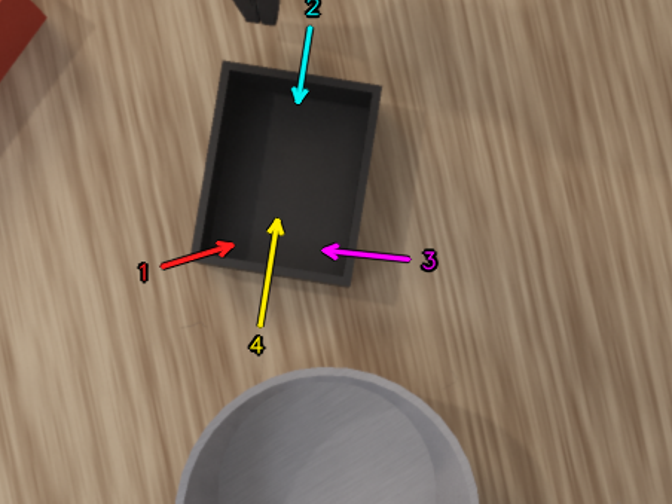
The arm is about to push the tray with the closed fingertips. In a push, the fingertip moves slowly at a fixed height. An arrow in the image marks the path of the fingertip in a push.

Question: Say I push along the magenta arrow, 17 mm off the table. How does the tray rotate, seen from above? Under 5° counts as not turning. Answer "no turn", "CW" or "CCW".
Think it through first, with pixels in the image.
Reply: The push goes from [408, 259] to [324, 250].
In the image, it goes mostly left.
The center of mass is at [288, 179].
The push's line passes below the center of mass.
Pushing left, below the center of mass, turns it clockwise.
Answer: CW
